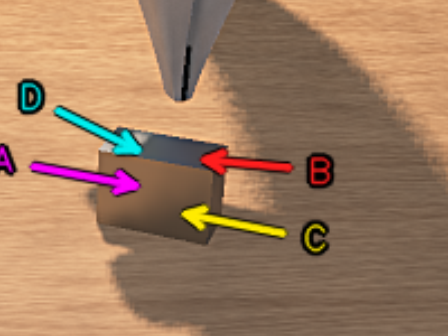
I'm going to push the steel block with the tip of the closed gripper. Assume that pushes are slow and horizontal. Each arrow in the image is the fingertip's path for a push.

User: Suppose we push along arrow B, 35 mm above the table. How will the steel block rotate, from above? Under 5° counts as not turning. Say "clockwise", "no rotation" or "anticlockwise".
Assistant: no rotation
